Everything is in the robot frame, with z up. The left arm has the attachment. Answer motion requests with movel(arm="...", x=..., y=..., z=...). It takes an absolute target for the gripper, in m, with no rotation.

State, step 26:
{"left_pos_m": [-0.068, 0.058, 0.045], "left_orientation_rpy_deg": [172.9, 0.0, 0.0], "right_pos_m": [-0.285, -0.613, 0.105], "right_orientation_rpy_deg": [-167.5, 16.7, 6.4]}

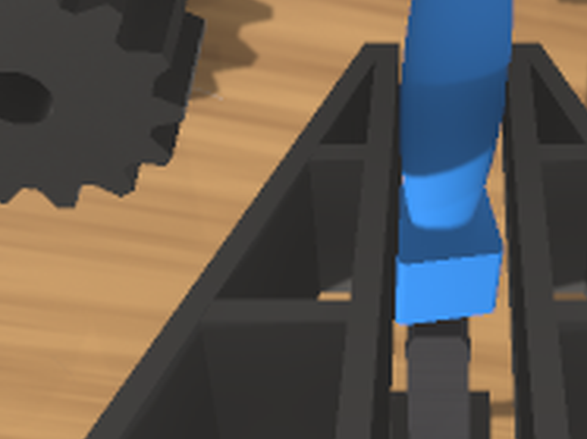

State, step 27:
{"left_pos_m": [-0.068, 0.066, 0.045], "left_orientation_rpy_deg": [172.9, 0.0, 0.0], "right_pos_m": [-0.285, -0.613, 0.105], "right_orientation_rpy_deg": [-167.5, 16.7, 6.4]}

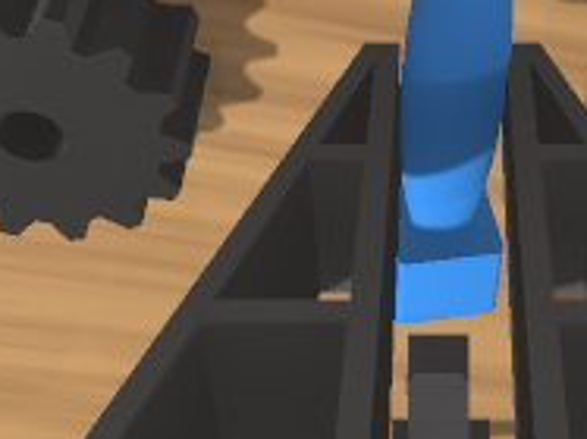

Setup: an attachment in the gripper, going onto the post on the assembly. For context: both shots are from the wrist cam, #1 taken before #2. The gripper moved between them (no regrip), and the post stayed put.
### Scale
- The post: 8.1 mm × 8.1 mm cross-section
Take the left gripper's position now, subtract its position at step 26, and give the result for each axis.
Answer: [0.000, 0.008, 0.000]
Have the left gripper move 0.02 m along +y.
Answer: movel(arm="left", x=-0.068, y=0.086, z=0.045)
